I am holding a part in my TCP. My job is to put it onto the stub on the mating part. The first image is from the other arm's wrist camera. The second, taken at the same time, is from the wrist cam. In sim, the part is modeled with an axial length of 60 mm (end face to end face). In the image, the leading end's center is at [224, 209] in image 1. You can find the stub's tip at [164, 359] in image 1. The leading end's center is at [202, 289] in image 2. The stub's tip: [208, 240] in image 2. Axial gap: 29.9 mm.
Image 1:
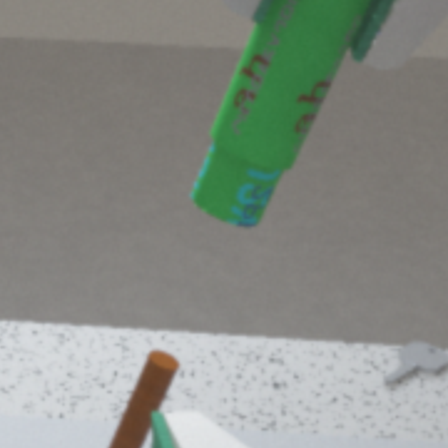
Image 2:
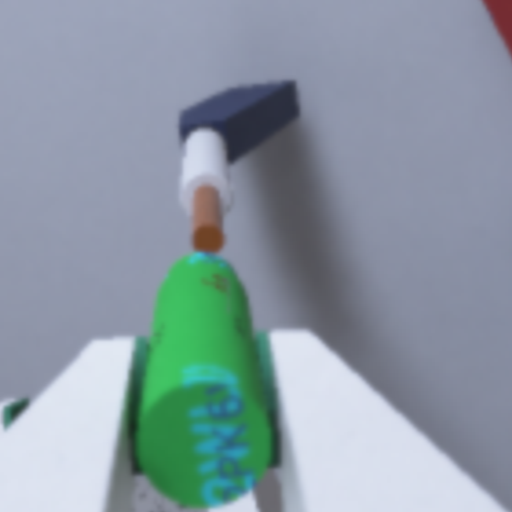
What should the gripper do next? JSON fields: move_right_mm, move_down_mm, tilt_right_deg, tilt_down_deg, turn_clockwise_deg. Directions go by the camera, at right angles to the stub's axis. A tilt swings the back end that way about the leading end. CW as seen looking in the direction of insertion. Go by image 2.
{"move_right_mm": 1.1, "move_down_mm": -0.9, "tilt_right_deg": 0, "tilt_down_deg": 0, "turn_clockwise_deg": 0}
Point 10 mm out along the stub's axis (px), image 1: [185, 312]
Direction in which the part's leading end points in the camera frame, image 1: [-0.33, 0.80, 0.50]
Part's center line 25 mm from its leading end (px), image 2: [202, 339]
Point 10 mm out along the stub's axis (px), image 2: [208, 253]
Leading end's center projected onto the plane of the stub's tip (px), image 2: [201, 245]
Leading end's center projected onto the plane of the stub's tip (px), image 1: [158, 359]
